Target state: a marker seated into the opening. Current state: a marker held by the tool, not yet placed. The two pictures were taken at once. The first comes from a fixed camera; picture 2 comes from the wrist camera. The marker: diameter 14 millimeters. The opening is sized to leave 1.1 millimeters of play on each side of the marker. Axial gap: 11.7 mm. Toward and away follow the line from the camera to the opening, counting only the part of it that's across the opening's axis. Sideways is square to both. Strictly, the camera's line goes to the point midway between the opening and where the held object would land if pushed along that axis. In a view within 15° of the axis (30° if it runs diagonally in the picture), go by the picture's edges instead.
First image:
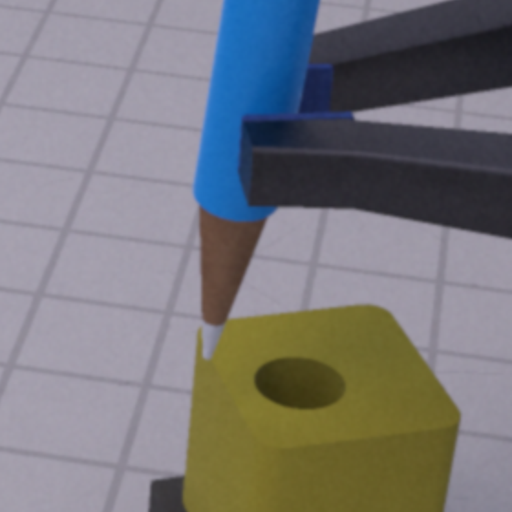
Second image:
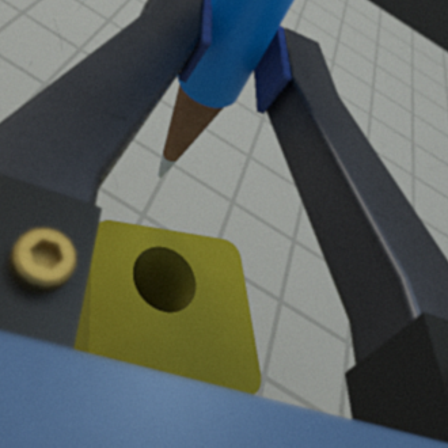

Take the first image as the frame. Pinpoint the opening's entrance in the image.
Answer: (299, 382)
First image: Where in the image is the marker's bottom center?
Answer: (207, 356)
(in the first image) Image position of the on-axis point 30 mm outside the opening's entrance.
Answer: (318, 234)
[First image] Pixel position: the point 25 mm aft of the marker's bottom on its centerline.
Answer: (228, 237)
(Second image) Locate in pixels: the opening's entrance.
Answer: (165, 278)
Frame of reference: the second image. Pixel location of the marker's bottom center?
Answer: (160, 175)
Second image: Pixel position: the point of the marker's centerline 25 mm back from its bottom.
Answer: (195, 108)
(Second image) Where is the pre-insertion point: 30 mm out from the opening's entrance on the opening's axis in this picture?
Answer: (226, 205)
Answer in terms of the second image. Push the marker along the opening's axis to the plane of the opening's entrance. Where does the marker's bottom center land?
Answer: (141, 202)
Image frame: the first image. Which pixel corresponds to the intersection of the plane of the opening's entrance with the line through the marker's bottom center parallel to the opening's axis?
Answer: (202, 413)
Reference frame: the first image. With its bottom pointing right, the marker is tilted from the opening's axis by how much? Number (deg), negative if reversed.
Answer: -4
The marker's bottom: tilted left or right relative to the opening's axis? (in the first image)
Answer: Left
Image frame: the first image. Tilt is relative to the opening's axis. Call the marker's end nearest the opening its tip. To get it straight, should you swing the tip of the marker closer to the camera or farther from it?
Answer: closer
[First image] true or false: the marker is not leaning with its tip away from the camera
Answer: false
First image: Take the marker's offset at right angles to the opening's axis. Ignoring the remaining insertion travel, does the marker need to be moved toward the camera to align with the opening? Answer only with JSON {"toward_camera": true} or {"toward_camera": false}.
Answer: {"toward_camera": false}
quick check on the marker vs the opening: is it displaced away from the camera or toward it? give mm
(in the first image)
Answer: toward the camera, 12 mm
